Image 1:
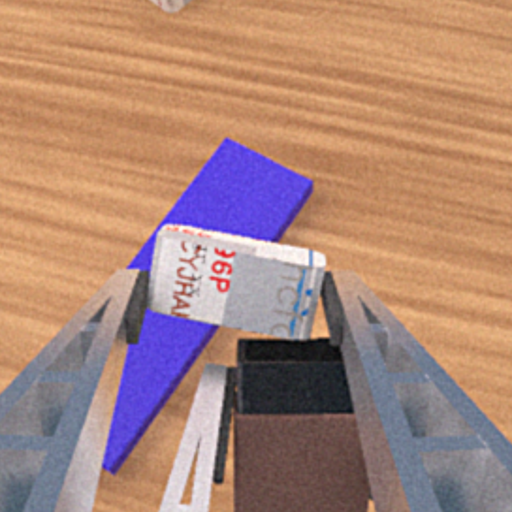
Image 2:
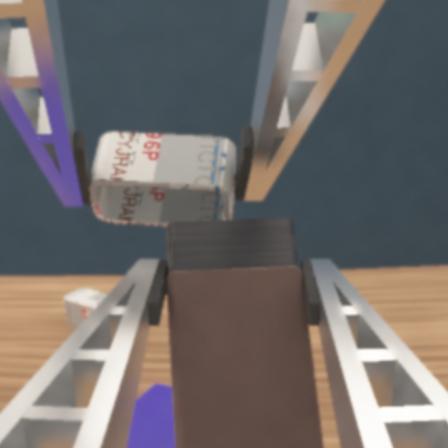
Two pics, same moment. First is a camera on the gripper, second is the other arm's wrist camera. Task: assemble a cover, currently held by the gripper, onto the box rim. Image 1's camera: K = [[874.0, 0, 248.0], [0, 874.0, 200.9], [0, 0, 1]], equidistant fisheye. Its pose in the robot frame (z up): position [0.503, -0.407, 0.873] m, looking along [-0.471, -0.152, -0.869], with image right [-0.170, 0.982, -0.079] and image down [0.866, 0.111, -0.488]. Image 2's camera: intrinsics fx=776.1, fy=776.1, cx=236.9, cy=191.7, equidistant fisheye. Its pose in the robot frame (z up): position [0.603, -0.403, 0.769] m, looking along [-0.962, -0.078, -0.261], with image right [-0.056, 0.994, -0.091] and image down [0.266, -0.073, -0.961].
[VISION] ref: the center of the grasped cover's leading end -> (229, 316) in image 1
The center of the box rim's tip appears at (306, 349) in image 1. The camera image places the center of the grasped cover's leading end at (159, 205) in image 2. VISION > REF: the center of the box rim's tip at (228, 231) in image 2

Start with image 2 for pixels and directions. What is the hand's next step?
Swing the cover's tail end 9 degrees to the left and 9 degrees toward the viewer, pivoting on its leading end. Roll it 6 degrees anticlockwise, as seen from its tail end. Move the cover 14.1 mm to the right and 0.7 mm away from the viewer. Then slide it straight on.

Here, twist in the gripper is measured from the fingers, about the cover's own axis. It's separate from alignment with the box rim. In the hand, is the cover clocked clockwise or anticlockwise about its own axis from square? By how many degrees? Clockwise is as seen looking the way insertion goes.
5 degrees clockwise

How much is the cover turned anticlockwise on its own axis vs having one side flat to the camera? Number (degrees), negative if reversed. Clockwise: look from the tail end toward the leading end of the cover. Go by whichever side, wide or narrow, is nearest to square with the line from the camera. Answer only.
-11
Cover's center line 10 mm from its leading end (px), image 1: (239, 263)
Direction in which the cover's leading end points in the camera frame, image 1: [-0.18, 0.97, 0.14]
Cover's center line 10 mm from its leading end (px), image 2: (166, 169)
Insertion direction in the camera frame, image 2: [0.08, 0.87, -0.49]
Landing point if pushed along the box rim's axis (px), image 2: (161, 234)
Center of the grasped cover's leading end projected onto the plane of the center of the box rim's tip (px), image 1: (229, 349)

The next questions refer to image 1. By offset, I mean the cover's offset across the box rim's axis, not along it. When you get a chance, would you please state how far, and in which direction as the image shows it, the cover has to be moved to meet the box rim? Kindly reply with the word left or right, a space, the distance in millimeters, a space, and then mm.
right 14.1 mm

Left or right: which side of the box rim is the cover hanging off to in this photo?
left

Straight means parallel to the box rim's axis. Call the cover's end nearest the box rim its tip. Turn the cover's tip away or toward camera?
away
